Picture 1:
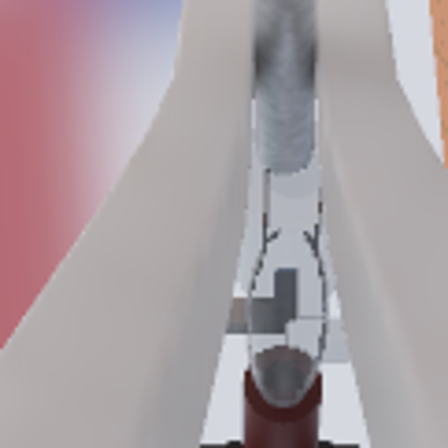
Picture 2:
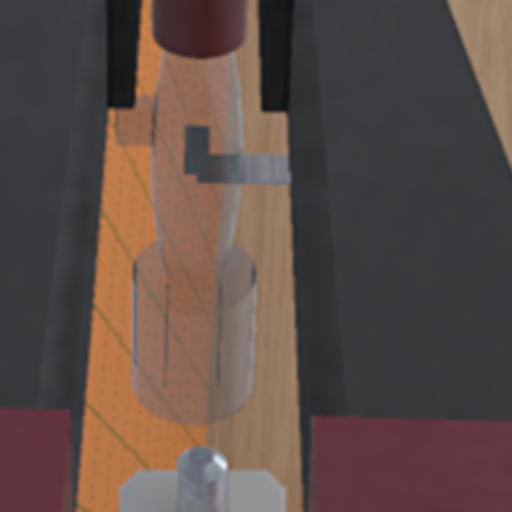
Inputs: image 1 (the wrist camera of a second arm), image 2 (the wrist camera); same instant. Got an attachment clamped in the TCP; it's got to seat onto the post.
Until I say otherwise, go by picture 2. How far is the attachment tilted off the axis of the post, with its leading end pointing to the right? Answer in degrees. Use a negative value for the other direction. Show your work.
Leading end at x=192, y=382
30 mm back along its center line: x=197, y=142
If it were straight, that would be at x=188, y=135
The difference has a component of 8.0 px to the right
At about 10.58 px/mm, that's 8.0 / 10.58 = 0.8 mm
Its rear end leans asin(0.8 / 30) = 2° that way, so its leading end points to the left
Final answer: -2
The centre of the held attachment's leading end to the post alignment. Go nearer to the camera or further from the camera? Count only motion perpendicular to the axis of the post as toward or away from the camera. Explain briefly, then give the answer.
Picture 2: leading end at x=192, y=382, post at x=201, y=455
Picture 1: leading end at x=294, y=172, post at x=285, y=156
Let g be the gap along the axis, d the offset away from picture 2's camera, and s the offset to the right in picture 2
s ≈ -0.9 mm
In picture 2 it looks 7.0 mm out along the axis: 0.72 g + 0.69 d = 7.0
In picture 1 it looks 1.5 mm out along the axis: 0.51 g - 0.86 d - 0.01 s = 1.5
Solving: g = 7.3 mm, d = 2.6 mm
Final answer: Nearer
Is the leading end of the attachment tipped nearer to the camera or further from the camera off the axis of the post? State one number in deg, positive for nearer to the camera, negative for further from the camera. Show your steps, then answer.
If it were straight, the attachment would be seen about 48° from end-on
It's seen about 46° from end-on
Its rear end leans 48 - 46 = 2° nearer to the camera, so its leading end points further from the camera
Final answer: -2
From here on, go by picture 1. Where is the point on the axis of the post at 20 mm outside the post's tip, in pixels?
x=284, y=264
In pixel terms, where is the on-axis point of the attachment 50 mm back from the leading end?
x=281, y=414
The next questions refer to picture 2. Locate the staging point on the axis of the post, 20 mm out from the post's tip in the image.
x=199, y=298
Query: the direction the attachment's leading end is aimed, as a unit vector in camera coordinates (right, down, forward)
[-0.01, 0.89, 0.45]
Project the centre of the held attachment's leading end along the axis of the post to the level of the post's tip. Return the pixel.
x=192, y=437
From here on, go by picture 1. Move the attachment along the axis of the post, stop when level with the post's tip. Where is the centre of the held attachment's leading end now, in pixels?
x=295, y=130
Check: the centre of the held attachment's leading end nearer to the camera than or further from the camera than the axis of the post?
Further
